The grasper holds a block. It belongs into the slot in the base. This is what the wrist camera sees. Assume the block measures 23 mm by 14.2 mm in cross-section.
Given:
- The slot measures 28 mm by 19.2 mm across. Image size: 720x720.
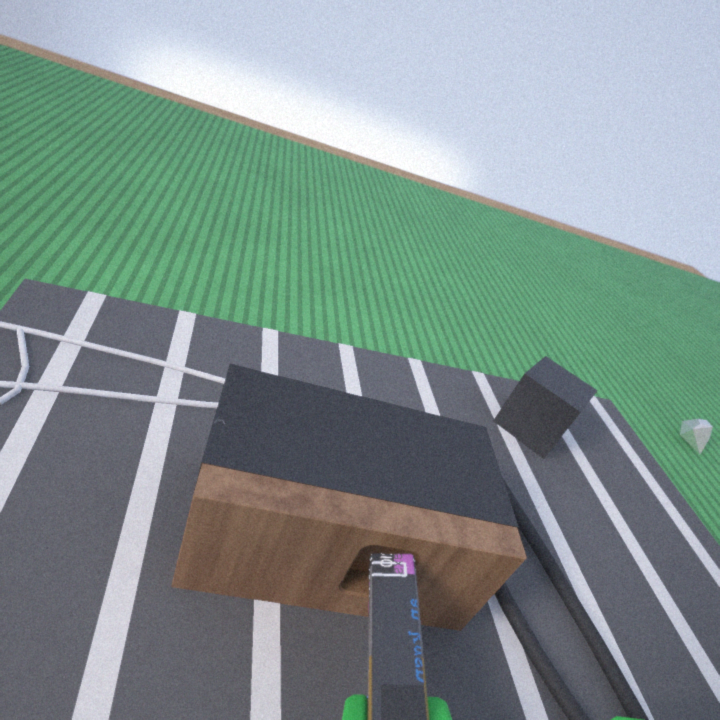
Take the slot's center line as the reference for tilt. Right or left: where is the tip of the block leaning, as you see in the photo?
right
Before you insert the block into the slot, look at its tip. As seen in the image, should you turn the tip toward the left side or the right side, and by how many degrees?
The left side, 2 degrees
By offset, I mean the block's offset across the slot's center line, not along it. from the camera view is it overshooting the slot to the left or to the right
to the right
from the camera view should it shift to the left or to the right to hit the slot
to the left
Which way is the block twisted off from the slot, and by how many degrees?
Counterclockwise, 18°
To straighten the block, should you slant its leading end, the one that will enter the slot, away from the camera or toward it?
toward
